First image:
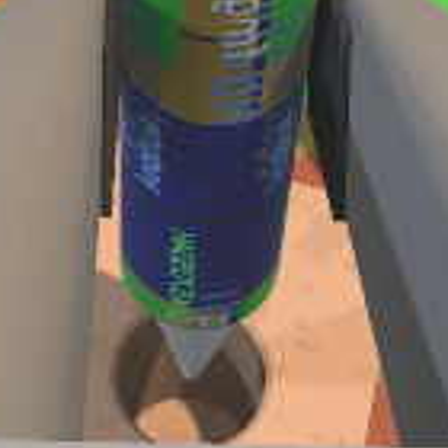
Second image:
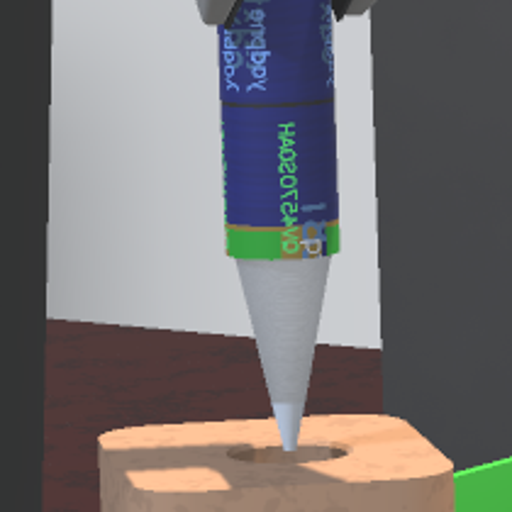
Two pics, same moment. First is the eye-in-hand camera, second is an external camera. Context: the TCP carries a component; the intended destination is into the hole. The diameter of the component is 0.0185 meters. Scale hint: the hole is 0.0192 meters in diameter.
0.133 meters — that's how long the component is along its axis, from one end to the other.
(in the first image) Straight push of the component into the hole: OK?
Yes. It's lined up and straight, so slide it straight in.
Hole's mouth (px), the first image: (191, 372)
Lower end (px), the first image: (191, 372)
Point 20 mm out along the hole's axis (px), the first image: (196, 302)
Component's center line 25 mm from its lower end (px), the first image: (197, 282)
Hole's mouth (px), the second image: (289, 451)
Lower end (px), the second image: (290, 450)
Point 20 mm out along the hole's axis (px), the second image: (285, 329)
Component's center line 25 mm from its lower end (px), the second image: (284, 298)
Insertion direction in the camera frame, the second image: [0.04, 1.00, 0.08]
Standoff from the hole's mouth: 0.2 mm
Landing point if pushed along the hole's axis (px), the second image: (290, 451)
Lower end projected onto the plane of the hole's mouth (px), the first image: (191, 373)
